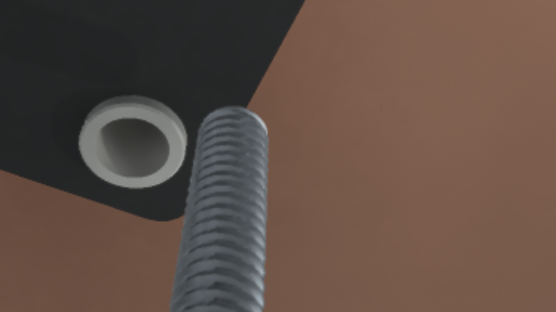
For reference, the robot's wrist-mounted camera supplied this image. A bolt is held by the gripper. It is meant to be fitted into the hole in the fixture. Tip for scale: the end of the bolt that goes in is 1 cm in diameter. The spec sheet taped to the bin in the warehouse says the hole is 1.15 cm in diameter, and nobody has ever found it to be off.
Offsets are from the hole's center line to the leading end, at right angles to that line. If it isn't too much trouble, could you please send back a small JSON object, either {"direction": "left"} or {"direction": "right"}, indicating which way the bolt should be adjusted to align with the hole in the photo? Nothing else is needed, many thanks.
{"direction": "left"}
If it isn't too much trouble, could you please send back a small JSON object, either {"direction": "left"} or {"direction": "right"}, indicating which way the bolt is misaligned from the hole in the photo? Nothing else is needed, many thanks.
{"direction": "right"}
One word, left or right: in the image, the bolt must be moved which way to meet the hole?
left
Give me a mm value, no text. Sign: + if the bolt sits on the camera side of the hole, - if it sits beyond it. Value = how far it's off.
10.6
